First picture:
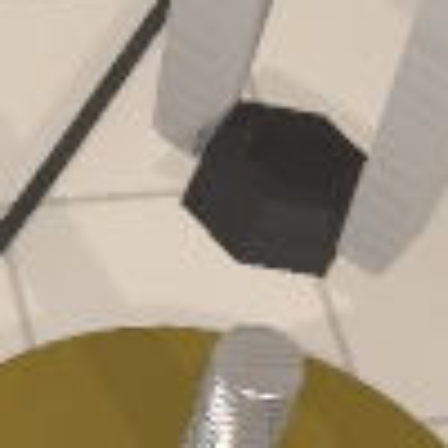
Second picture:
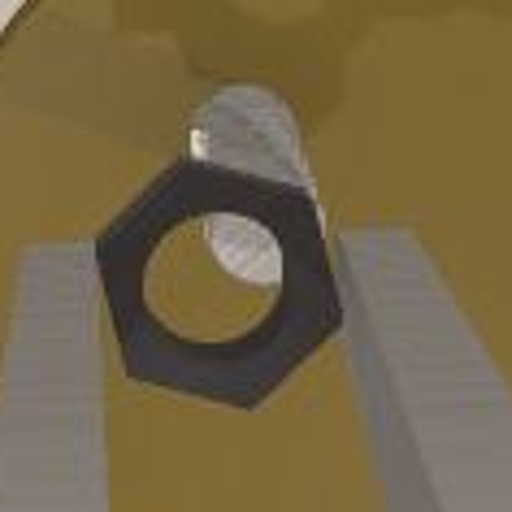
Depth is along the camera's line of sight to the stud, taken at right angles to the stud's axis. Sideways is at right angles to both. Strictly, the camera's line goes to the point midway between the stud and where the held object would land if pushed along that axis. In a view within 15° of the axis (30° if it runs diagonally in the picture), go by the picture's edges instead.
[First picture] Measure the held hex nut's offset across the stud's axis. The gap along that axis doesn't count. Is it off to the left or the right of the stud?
left
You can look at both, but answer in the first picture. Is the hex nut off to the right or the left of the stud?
It's off to the left.
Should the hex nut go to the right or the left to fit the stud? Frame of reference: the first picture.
It should go to the right.
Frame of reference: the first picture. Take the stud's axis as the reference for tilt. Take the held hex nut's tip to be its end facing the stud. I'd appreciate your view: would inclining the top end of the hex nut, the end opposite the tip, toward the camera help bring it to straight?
Yes
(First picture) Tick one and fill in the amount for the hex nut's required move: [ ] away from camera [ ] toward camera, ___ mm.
Toward camera, 5.2 mm
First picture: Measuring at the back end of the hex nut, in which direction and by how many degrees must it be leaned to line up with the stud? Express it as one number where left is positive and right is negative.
+6°
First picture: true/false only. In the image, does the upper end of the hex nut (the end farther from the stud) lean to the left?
false
